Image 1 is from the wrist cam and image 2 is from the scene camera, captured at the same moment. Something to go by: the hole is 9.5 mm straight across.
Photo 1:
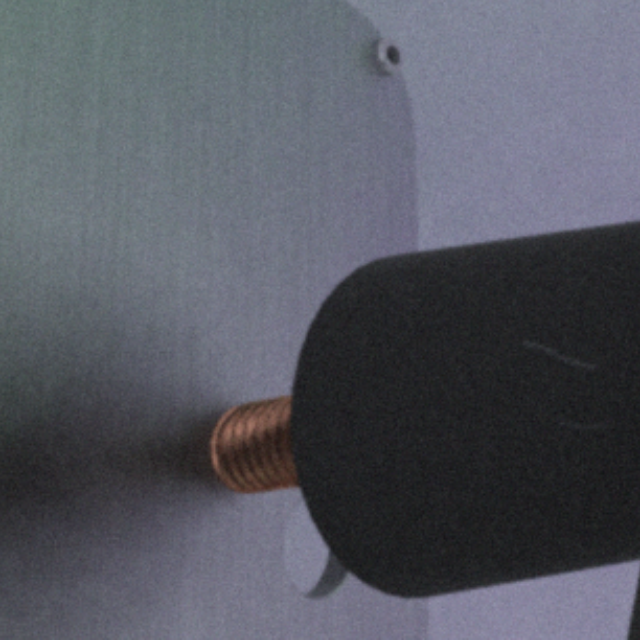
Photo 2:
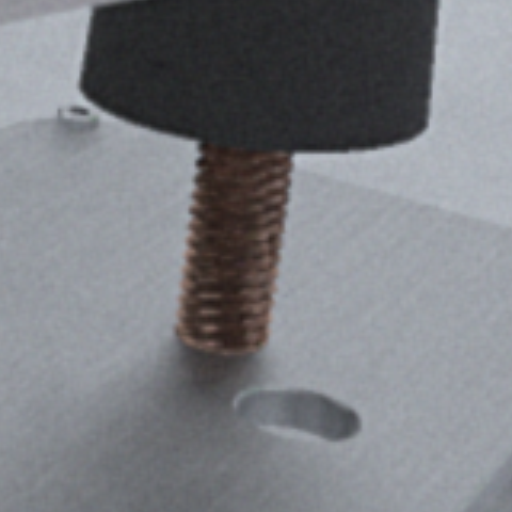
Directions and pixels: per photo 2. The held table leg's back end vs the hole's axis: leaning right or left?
Left

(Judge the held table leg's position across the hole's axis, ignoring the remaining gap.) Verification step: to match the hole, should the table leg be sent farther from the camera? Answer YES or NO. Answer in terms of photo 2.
NO

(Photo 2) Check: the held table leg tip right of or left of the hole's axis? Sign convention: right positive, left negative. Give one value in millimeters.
-7.1

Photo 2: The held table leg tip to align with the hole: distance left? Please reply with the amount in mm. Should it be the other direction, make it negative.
-7.1

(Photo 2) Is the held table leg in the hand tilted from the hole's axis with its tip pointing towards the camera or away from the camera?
Towards

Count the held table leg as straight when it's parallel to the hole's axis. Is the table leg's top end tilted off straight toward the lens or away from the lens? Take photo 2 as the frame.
Away from the lens, 1.6 degrees.

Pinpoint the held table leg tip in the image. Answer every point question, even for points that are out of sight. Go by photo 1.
(244, 448)

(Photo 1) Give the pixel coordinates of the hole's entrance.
(322, 543)

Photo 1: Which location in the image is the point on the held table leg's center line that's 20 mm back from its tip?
(420, 420)

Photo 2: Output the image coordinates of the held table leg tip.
(221, 338)

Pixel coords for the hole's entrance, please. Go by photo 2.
(297, 413)

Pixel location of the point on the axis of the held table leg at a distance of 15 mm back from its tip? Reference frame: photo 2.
(244, 162)

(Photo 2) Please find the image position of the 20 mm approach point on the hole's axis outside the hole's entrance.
(348, 170)

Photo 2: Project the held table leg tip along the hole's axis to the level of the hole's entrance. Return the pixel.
(220, 342)

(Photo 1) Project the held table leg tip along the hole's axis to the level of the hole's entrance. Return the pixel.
(241, 449)

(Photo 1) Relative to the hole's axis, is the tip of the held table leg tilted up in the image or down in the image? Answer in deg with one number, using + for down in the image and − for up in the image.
0.7

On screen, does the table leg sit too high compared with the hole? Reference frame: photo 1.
Yes

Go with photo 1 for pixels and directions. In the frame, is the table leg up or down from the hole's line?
It's up from the line in the frame.

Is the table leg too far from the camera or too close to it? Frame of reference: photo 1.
Too close to the camera, by 9.6 mm.

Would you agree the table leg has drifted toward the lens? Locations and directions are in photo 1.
Yes
